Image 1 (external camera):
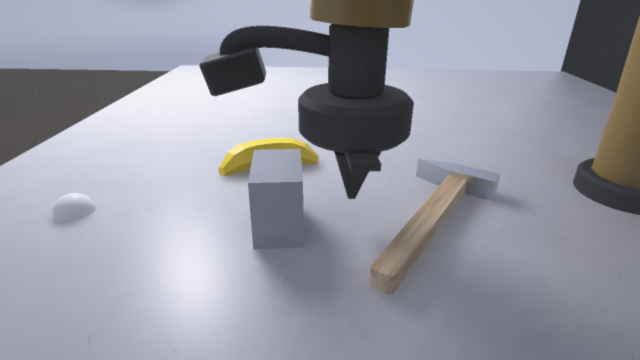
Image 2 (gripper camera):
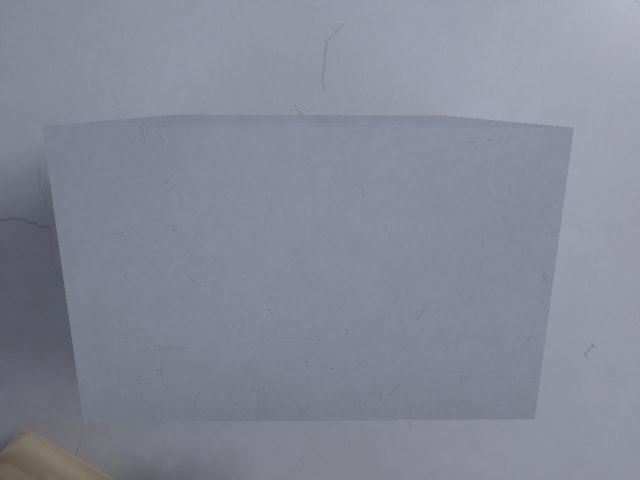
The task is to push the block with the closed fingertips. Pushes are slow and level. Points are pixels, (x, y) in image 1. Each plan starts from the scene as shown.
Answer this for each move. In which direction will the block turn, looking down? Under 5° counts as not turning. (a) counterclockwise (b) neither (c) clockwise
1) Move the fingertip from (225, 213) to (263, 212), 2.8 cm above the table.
a
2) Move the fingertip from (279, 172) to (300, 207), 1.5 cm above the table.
c
